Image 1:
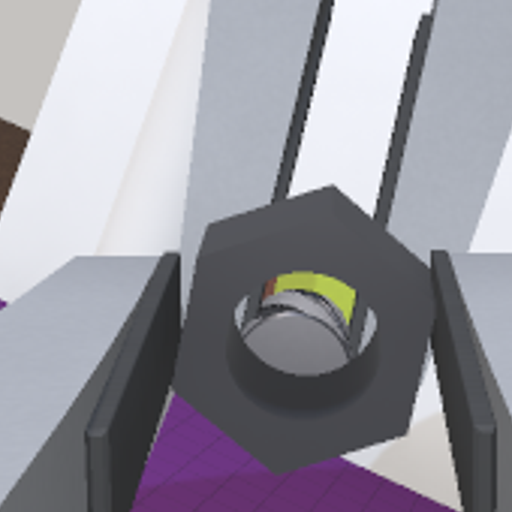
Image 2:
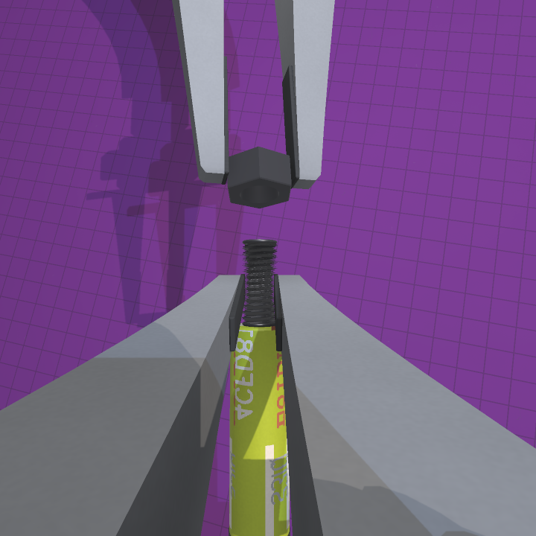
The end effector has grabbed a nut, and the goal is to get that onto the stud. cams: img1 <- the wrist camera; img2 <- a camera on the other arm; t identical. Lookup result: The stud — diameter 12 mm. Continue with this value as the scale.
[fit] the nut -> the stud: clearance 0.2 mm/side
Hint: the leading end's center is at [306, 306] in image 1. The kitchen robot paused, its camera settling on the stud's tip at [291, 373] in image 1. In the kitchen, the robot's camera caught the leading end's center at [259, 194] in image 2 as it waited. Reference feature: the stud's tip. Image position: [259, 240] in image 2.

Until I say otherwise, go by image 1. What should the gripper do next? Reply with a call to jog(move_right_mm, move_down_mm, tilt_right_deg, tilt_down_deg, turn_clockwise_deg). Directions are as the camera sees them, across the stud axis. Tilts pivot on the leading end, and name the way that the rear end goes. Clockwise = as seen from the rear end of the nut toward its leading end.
jog(-1.7, 7.5, 0, -13, 0)
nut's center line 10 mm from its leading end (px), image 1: [303, 346]
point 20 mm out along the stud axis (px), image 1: [284, 406]
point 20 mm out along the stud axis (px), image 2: [259, 181]
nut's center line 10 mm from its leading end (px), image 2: [258, 166]
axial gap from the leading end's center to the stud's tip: 14 mm
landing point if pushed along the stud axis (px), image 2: [259, 238]
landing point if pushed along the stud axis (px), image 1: [308, 293]
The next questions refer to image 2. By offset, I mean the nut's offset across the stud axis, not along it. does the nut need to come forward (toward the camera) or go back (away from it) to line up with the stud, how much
back, 8 mm
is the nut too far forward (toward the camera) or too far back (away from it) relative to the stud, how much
too far forward, 8 mm
